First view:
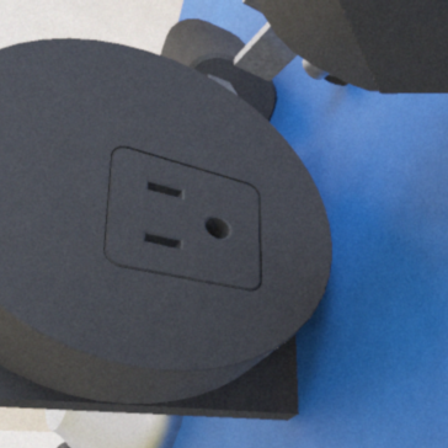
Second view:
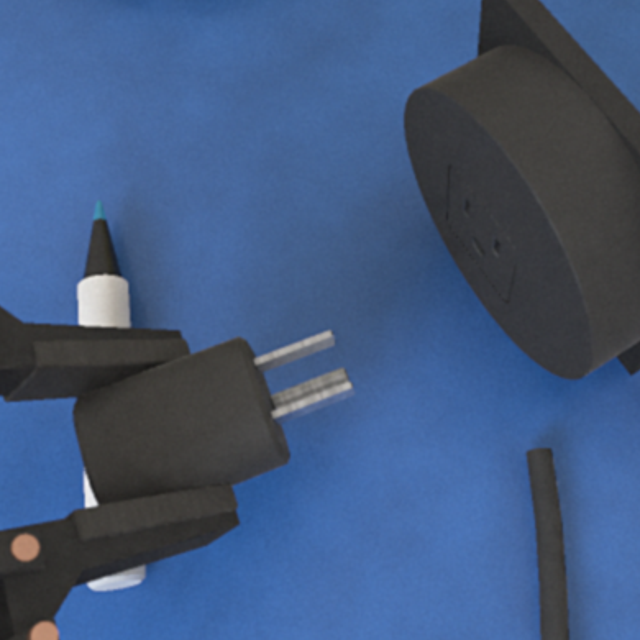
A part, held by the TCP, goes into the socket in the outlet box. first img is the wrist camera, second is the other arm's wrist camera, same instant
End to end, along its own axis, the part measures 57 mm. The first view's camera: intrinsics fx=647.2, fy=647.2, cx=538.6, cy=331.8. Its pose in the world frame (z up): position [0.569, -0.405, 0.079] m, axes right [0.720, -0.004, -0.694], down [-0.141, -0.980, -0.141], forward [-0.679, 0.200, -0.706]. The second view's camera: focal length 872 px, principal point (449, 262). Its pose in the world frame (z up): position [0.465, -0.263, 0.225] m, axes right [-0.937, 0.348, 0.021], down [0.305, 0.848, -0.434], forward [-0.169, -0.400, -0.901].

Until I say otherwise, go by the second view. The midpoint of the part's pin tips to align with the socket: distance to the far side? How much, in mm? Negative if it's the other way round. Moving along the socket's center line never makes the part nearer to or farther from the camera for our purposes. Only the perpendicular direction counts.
3.8
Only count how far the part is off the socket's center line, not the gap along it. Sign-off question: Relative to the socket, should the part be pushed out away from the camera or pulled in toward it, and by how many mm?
Out away from the camera, 3.8 mm
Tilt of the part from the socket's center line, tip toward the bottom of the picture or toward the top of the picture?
Down
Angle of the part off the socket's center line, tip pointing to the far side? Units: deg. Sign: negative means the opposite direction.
-5
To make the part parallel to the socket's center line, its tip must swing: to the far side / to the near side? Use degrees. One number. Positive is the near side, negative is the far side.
-5
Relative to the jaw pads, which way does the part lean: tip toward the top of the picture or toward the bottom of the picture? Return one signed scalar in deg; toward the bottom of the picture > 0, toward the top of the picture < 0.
0
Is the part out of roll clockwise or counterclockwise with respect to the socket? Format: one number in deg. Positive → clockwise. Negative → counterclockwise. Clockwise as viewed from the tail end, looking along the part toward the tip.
2
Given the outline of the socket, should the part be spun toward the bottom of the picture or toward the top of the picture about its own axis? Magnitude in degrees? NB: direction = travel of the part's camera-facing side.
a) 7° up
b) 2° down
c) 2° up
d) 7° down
c
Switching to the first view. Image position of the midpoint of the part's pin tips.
(283, 54)
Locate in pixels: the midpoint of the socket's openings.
(190, 220)
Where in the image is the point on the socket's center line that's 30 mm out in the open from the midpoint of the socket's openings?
(248, 148)
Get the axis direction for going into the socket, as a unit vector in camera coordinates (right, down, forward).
[-0.70, 0.35, 0.62]
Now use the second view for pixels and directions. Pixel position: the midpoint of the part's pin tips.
(345, 368)
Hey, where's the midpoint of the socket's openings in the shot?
(479, 236)
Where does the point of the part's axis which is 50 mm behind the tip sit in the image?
(130, 451)
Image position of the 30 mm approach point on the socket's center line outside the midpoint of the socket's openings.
(375, 296)
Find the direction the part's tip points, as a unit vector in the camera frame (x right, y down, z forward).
[0.92, -0.34, 0.17]
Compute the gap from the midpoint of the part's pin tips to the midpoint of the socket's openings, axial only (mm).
44.8 mm
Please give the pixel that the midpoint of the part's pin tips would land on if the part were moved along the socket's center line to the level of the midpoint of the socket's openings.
(506, 273)
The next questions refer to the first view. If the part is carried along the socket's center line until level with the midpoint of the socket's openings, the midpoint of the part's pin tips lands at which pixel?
(192, 176)
